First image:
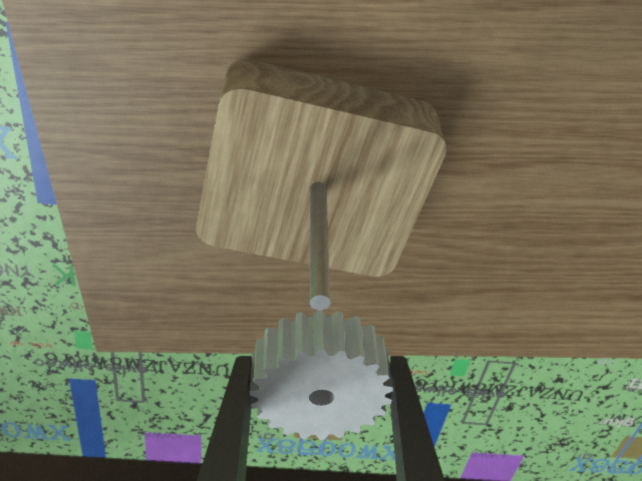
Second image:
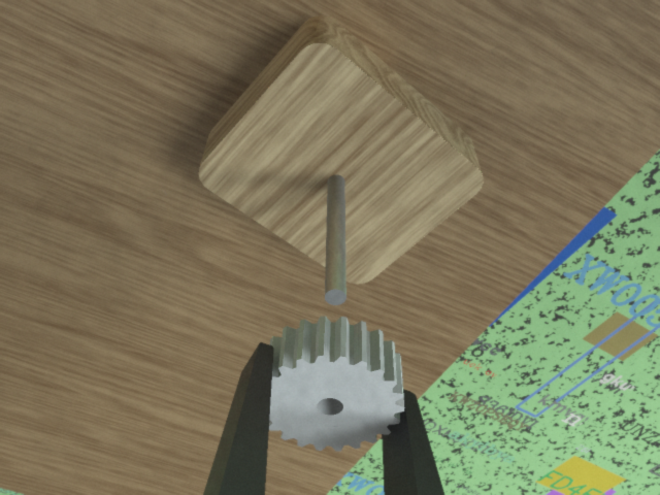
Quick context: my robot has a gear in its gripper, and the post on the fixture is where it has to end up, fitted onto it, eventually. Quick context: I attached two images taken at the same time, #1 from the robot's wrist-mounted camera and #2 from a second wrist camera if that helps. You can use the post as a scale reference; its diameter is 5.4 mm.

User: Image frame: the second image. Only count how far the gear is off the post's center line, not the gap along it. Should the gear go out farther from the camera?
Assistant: No
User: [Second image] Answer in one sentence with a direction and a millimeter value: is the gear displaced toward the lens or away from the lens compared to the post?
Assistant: It is displaced 2.1 mm away from the lens.
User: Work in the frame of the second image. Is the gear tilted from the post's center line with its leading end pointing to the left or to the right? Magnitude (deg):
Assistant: 1 degree right
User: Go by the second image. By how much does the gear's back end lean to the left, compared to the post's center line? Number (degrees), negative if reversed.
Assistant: 1
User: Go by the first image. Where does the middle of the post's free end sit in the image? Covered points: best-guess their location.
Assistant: (320, 302)
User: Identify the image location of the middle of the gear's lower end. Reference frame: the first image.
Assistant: (320, 357)
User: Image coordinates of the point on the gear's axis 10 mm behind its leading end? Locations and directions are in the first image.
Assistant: (321, 392)
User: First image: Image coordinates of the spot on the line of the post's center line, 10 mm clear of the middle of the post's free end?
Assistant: (320, 330)
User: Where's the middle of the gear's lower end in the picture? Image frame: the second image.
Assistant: (331, 366)
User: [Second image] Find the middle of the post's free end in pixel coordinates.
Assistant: (335, 297)
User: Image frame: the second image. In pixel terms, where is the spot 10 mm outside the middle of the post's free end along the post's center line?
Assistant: (335, 326)
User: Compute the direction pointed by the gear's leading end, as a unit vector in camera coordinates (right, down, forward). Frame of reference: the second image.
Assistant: [0.03, -0.62, 0.79]
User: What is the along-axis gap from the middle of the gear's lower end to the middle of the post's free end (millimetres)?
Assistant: 20.7
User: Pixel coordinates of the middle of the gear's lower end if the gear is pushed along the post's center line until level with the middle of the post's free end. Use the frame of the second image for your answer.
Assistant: (332, 303)
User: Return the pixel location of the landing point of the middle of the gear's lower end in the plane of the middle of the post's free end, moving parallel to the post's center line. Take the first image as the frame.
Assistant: (319, 296)
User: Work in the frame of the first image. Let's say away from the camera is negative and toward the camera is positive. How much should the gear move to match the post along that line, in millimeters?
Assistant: -2.3 mm
